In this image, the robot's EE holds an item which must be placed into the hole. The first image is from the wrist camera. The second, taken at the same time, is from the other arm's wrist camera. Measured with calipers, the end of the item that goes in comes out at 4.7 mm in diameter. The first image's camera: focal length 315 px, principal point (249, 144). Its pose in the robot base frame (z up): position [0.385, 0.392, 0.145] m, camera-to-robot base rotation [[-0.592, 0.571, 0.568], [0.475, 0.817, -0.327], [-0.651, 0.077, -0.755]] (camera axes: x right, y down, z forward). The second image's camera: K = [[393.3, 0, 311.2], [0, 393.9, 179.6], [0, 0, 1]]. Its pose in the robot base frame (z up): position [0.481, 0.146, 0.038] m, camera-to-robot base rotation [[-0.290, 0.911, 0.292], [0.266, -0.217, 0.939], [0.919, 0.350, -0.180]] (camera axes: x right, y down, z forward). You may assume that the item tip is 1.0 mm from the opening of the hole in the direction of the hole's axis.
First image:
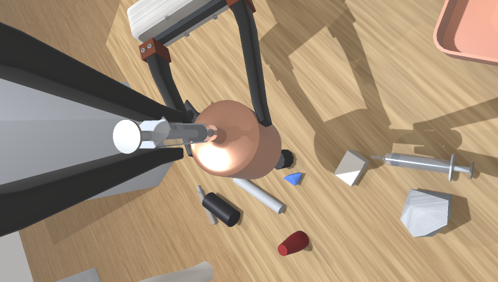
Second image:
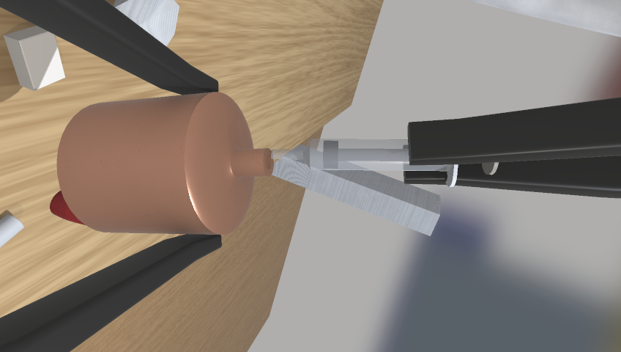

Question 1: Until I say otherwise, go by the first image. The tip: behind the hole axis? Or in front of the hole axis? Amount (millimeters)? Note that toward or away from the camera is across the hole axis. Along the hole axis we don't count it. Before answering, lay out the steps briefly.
The first image: tip at (214, 132), hole at (210, 133)
The second image: tip at (271, 154), hole at (268, 162)
Let g be the gap along the axis, d the offset away from the first image's camera, and s the offset downward in the first image
s ≈ -1.3 mm
In the first image it looks -2.4 mm out along the axis: 0.52 g + 0.85 d = -2.4
In the second image it looks 1.4 mm out along the axis: 0.93 g - 0.26 d + 0.27 s = 1.4
Solving: g = 0.9 mm, d = -3.4 mm
Final answer: 3.4 mm in front

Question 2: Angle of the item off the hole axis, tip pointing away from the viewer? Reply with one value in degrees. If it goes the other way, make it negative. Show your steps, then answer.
Tip at (214, 132)
50 mm back along its center line: (175, 134)
If it were straight, that would be at (172, 116)
The difference has a component of 7.6 px toward the viewer
At about 1.42 px/mm, that's 7.6 / 1.42 = 5.4 mm
Its rear end leans asin(5.4 / 50) = 6° that way, so its tip points away from the viewer
Final answer: 6
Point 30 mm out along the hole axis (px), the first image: (187, 124)
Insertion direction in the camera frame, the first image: [0.38, 0.15, 0.91]
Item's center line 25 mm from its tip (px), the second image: (331, 154)
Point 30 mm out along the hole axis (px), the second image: (338, 159)
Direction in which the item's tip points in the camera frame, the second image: [-1.00, -0.01, 0.08]
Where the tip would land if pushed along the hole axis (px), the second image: (269, 154)
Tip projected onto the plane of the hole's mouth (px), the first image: (215, 132)

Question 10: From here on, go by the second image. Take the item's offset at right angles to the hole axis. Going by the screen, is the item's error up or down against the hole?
The error is up on the screen.
